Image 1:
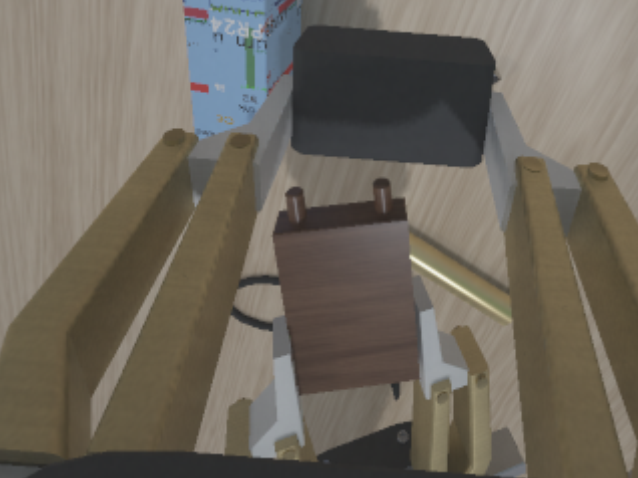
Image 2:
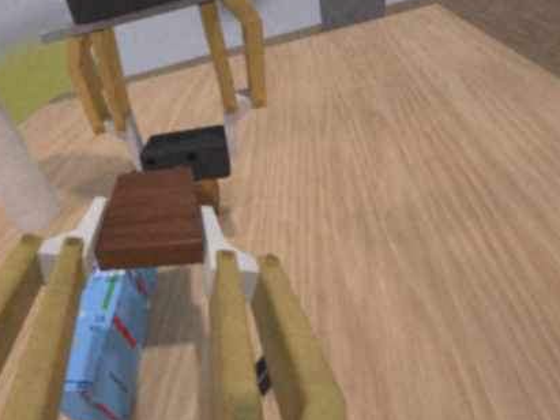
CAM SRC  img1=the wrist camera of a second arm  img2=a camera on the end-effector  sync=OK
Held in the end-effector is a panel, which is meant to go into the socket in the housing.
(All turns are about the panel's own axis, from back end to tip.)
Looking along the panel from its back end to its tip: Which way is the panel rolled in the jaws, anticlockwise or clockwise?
anticlockwise
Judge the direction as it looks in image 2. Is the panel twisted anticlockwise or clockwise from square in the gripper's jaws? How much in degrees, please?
12.1 degrees anticlockwise
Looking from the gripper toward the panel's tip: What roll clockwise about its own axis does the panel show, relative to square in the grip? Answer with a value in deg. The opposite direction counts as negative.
-12.1
